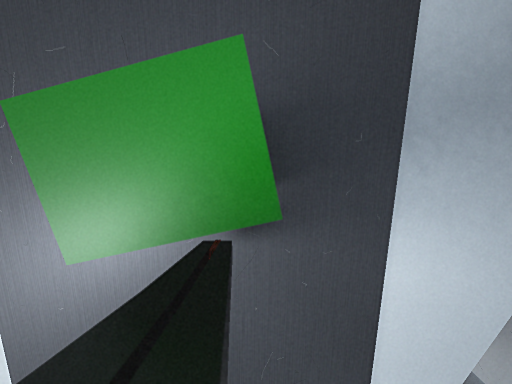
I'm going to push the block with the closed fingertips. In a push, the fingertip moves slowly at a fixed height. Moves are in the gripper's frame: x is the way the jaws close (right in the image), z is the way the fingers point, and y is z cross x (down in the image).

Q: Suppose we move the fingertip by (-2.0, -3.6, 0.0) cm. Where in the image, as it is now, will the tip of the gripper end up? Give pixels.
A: (183, 191)

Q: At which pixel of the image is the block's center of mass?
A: (192, 162)

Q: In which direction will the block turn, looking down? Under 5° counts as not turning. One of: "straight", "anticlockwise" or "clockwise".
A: clockwise
